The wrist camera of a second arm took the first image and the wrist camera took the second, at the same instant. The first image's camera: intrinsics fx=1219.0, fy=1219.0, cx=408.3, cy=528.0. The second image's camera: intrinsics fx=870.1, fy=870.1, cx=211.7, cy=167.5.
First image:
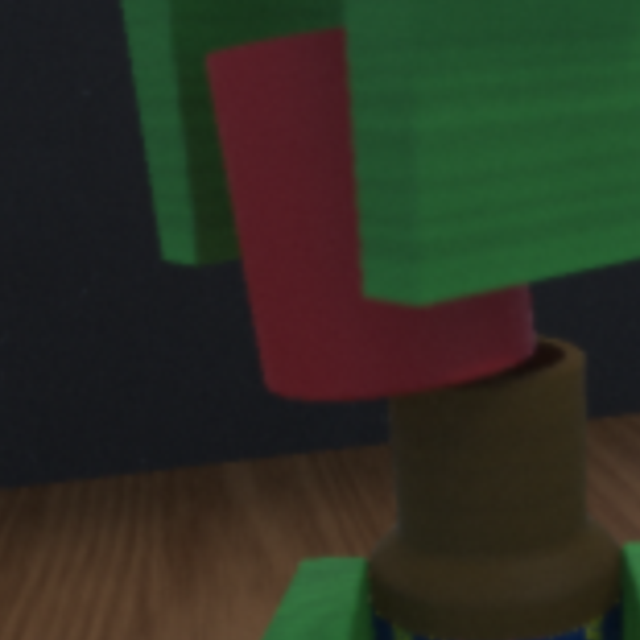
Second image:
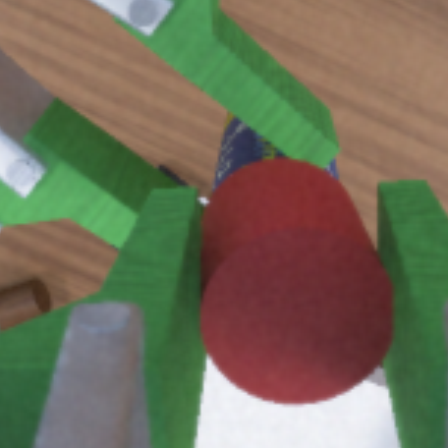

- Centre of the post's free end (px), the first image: (483, 357)
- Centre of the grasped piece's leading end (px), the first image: (400, 365)
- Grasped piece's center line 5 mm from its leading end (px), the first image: (391, 307)
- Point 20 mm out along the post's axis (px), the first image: (472, 122)
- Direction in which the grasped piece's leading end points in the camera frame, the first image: [0.14, 0.93, 0.33]
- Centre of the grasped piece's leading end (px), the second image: (279, 232)
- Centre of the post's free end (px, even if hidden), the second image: (276, 284)
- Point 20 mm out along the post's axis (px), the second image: (276, 356)
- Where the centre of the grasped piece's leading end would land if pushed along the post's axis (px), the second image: (279, 229)
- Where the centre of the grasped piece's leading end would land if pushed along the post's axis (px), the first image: (401, 377)
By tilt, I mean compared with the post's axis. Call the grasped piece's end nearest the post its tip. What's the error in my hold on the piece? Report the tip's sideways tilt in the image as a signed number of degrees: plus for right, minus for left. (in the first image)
4.1°
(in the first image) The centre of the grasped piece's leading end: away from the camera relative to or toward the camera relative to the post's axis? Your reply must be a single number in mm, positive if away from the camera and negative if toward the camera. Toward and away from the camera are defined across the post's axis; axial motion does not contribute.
-5.1
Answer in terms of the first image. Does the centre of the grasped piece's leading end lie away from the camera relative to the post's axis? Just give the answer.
No
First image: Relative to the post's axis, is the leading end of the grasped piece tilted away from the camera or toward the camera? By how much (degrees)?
2.7 degrees toward
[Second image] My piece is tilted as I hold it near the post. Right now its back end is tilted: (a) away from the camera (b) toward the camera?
b
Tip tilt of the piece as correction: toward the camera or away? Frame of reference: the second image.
As correction, the tip should be tilted 1.6° toward the camera.
